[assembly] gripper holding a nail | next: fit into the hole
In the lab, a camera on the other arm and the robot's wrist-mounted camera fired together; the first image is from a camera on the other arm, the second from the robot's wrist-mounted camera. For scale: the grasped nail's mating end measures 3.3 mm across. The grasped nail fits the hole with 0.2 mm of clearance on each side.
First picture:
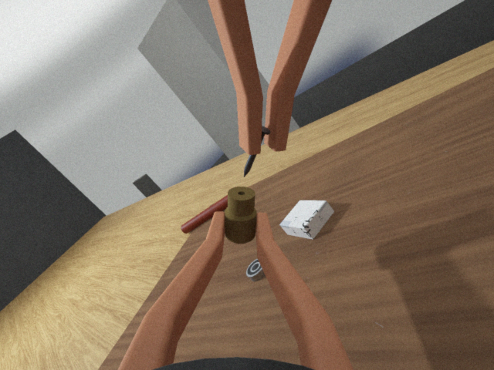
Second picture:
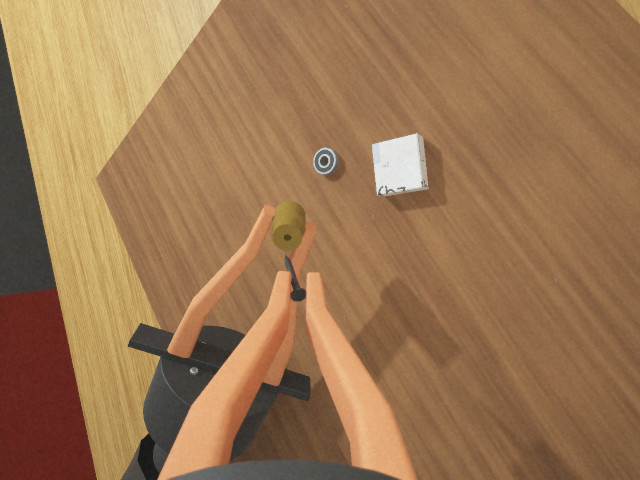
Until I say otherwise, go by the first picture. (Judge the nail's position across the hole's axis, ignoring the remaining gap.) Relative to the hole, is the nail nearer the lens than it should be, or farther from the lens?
Nearer
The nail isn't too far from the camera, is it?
No, it isn't.
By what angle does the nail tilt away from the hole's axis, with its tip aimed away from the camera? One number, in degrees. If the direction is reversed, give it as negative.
3
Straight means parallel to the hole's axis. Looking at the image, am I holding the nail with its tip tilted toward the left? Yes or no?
Yes
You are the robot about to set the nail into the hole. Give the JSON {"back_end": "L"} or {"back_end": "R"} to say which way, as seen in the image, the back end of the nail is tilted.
{"back_end": "R"}
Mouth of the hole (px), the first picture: (241, 193)
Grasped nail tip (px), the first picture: (244, 177)
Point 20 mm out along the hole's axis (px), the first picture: (242, 159)
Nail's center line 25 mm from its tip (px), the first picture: (261, 134)
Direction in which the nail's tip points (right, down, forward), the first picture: [-0.33, 0.80, 0.51]
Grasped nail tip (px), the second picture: (285, 255)
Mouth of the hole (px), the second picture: (287, 237)
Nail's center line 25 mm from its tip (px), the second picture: (297, 290)
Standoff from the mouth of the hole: 11.8 mm
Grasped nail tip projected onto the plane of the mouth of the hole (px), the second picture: (286, 244)
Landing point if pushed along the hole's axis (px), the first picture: (243, 196)
